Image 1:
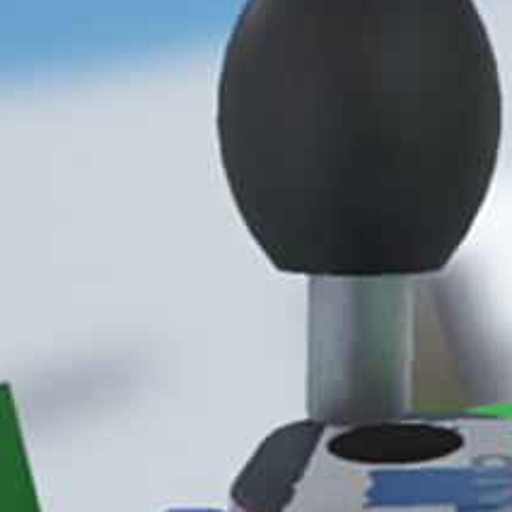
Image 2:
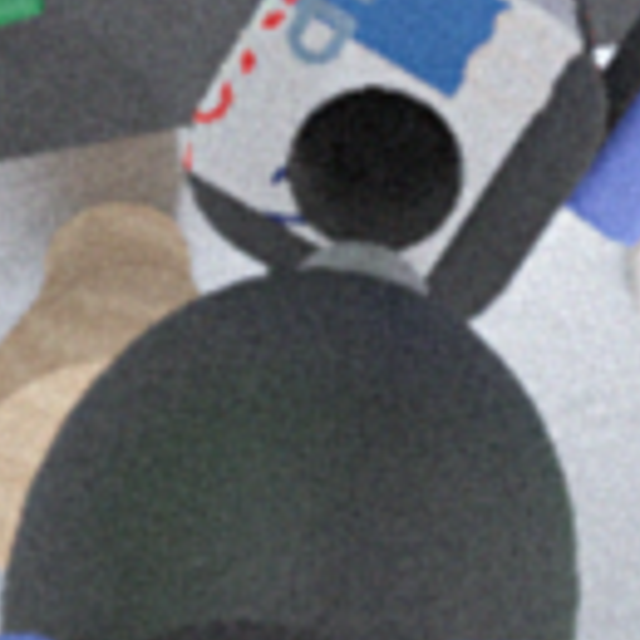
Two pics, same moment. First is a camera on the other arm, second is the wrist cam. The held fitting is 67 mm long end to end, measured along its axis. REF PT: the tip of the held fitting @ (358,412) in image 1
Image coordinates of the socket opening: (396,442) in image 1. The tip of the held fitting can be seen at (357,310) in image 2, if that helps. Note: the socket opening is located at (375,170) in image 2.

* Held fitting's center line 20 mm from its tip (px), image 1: (361,228)
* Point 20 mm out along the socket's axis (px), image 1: (397,234)
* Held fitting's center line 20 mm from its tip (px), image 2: (326,449)
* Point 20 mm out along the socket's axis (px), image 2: (350,285)
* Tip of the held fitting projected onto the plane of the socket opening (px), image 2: (358,308)
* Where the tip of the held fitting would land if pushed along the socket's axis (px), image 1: (358,414)
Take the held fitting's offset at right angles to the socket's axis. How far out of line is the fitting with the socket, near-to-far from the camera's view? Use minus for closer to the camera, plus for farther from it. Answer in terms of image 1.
+10.3 mm
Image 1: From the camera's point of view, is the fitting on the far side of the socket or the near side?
The far side
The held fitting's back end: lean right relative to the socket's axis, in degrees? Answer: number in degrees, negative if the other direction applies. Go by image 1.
1
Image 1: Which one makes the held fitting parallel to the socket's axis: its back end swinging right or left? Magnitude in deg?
1° left
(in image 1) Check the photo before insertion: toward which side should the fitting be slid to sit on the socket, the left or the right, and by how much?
The right, 3.8 mm
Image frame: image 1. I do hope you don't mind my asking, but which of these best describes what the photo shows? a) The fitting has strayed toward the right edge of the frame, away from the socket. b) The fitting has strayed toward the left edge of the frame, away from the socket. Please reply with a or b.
b
